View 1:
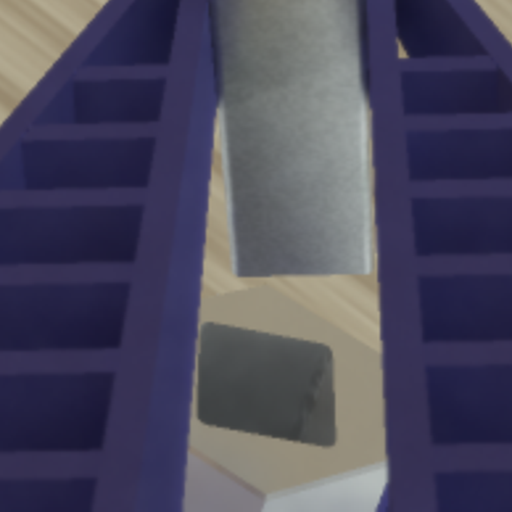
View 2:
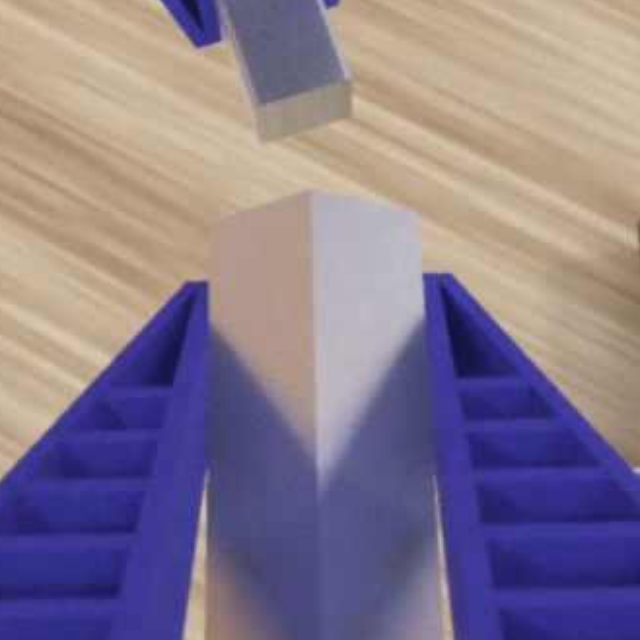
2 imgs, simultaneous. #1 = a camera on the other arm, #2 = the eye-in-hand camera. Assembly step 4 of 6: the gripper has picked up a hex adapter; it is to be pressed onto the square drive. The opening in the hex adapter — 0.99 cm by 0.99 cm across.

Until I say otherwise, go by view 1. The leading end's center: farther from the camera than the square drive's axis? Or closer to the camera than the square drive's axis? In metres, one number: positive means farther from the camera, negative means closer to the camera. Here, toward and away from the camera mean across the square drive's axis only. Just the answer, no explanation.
-0.0027
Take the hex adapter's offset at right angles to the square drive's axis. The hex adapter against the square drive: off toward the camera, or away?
toward the camera
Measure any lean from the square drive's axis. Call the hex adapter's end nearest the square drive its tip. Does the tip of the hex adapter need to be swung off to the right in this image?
No.
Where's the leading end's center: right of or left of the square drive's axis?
Left
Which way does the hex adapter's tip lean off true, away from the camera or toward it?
Away
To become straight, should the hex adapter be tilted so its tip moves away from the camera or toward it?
It should be tilted so its tip moves toward the camera.
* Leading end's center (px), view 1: (266, 382)
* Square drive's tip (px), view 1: (302, 221)
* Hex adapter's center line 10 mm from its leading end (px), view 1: (233, 482)
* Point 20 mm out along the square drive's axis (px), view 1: (313, 412)
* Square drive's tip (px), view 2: (304, 112)
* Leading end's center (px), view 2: (316, 237)
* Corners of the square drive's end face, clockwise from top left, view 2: (253, 108), (352, 77), (352, 116), (259, 145)
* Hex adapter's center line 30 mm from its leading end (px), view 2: (324, 581)
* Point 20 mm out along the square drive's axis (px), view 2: (374, 307)
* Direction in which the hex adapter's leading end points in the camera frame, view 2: [-0.01, -0.88, 0.48]
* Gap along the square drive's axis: 0.0130 m
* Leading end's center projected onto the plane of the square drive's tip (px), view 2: (272, 110)
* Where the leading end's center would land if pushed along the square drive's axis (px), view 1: (256, 255)
